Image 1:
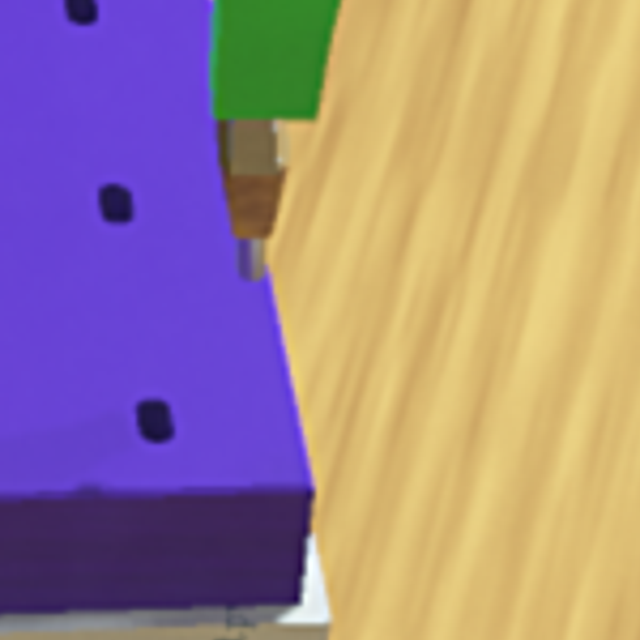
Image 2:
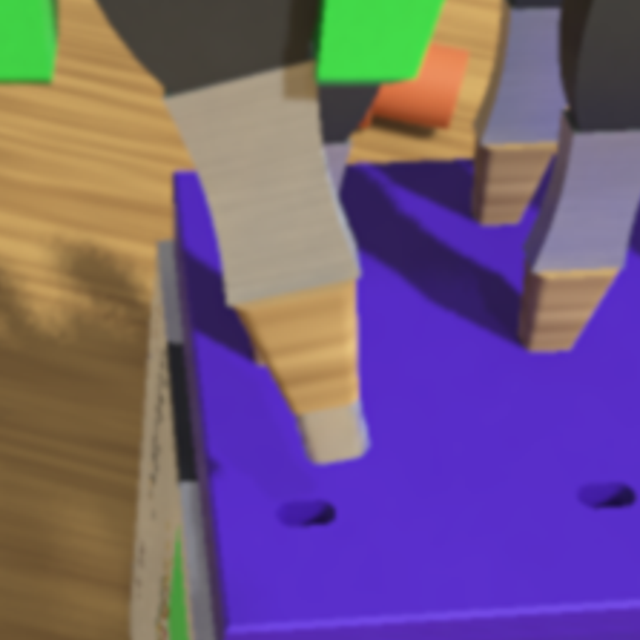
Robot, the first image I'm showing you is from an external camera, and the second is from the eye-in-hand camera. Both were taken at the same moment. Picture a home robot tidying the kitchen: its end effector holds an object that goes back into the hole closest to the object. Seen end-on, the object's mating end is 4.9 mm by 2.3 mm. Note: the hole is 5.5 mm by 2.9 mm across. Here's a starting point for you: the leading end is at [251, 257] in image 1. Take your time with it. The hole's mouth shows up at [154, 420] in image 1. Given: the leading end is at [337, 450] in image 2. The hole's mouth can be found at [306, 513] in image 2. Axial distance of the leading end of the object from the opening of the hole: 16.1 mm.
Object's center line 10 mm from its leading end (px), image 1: [251, 181]
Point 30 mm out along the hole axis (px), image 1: [183, 117]
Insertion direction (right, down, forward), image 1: [-0.10, 0.84, 0.53]
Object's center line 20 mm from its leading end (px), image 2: [281, 234]
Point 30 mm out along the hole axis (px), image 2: [341, 252]
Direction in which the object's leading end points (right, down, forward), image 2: [0.27, 0.68, 0.68]
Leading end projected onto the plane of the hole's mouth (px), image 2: [318, 571]
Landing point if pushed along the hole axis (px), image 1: [234, 417]
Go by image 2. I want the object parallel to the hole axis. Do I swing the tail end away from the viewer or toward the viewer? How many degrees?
2° toward
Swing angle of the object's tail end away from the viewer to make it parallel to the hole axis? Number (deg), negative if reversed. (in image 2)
-2
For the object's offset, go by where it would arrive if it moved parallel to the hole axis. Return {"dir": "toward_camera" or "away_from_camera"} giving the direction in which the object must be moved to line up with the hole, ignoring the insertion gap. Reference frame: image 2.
{"dir": "away_from_camera"}
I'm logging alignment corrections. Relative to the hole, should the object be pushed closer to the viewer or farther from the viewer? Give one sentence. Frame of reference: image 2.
It should be pushed farther from the viewer.
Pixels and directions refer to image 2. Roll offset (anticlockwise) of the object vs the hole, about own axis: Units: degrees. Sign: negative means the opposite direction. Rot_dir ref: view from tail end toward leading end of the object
-4
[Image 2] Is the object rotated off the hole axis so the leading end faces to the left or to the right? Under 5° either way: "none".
Right
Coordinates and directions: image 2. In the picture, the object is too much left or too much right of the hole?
Too much right
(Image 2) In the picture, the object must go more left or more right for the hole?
More left
